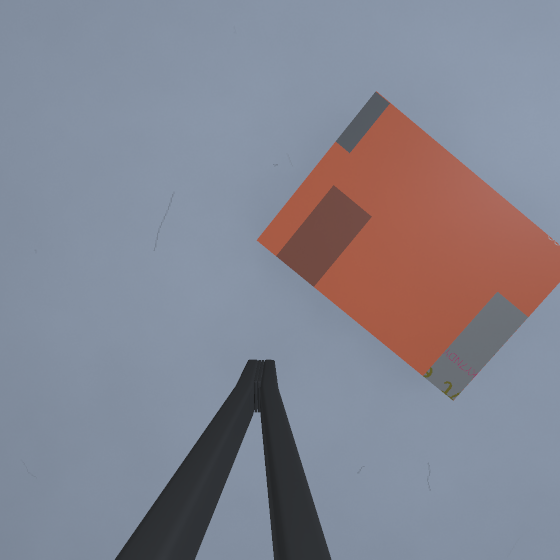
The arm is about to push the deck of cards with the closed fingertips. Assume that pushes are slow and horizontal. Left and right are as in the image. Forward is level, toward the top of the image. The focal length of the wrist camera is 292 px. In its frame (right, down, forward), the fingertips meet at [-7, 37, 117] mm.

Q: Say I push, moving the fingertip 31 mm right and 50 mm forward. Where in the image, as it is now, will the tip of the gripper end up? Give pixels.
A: [339, 247]

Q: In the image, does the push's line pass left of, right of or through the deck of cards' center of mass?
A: Left of it

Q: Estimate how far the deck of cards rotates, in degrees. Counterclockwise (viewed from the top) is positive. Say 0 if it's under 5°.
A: -20

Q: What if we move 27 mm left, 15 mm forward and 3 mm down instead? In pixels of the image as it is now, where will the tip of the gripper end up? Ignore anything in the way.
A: [196, 332]
